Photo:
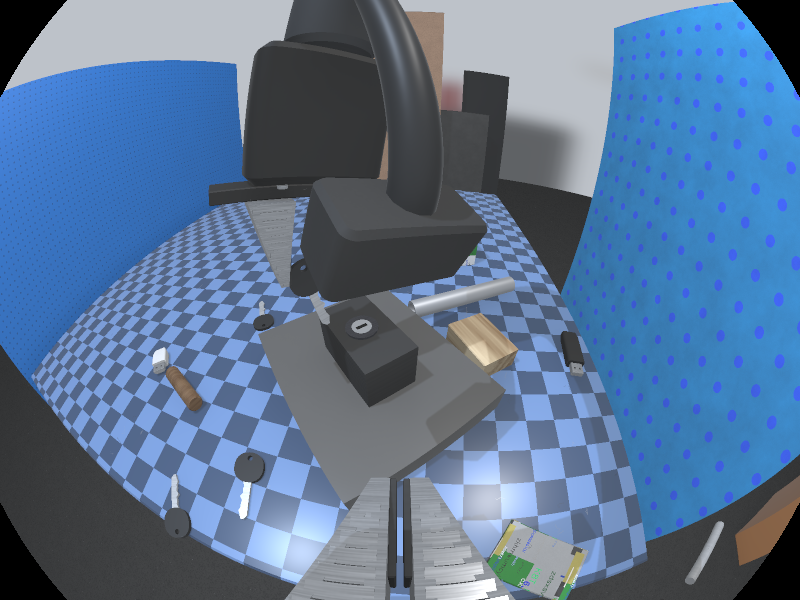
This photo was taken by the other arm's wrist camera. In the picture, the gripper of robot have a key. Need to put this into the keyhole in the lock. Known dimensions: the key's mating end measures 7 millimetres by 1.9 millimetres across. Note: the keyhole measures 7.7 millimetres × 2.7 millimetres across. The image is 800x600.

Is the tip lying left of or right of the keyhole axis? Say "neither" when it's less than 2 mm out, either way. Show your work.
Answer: Tip at (328, 323), keyhole at (361, 326)
Gap along the axis ≈ 2.9 mm
Pushed straight in, it lands at (328, 326)
Its miss has a component of 32.7 px left
Scale that way ≈ 1.56 px/mm
Offset = 32.7 / 1.56 = 21.0 mm
Answer: Left
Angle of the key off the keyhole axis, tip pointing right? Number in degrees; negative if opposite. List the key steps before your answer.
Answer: Tip at (328, 323)
30 mm back along its center line: (311, 287)
If it were straight, that would be at (320, 283)
The difference has a component of 9.3 px left
At about 1.73 px/mm, that's 9.3 / 1.73 = 5.4 mm
Its tail end leans asin(5.4 / 30) = 10° that way, so its tip points right
Answer: 10
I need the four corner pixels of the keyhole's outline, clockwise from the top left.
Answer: (355, 327), (365, 322), (367, 325), (357, 329)
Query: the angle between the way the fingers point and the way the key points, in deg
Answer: 21°
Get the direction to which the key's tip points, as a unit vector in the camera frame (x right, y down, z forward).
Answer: [0.14, 0.72, 0.68]
